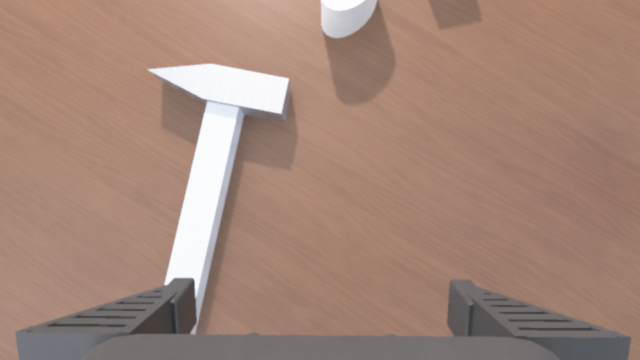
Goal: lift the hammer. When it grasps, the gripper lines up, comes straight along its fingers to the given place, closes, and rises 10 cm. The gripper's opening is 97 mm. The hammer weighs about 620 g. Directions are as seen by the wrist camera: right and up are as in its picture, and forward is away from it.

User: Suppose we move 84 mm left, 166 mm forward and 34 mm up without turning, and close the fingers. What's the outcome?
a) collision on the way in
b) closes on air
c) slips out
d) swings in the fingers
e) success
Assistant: d

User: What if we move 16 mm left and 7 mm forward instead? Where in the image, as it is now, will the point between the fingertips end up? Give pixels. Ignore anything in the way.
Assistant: (281, 296)

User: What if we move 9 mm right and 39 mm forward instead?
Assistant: (339, 275)

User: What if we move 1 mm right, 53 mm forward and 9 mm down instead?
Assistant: (324, 286)

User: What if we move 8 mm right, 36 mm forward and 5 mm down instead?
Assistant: (337, 287)
